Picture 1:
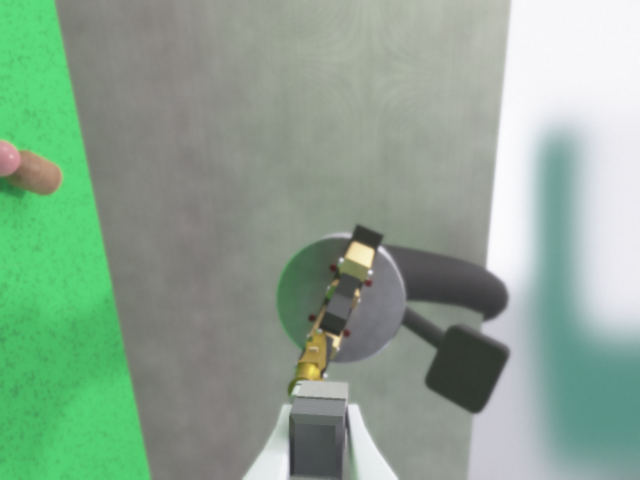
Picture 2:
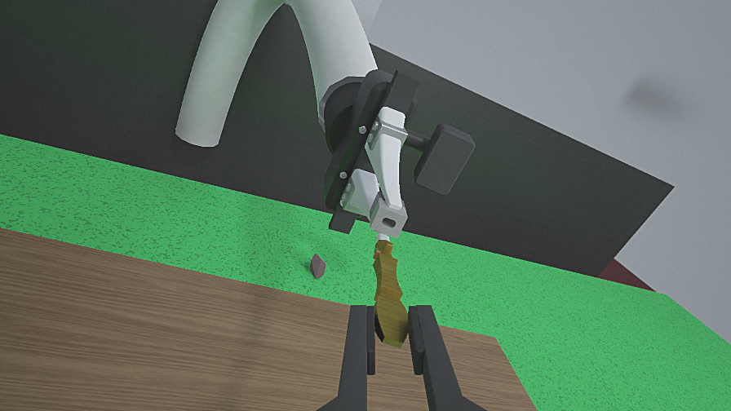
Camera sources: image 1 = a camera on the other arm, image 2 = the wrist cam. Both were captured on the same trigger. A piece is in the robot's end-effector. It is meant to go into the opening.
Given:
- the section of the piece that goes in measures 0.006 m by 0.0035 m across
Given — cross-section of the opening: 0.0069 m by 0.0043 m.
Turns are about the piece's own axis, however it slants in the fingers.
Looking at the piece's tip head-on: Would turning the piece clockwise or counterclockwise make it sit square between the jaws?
clockwise
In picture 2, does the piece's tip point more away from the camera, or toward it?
away
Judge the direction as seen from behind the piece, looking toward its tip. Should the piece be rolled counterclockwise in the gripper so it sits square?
yes
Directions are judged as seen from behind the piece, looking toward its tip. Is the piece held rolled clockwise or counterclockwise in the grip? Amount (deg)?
22° clockwise
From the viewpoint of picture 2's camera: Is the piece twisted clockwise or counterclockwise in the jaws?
clockwise
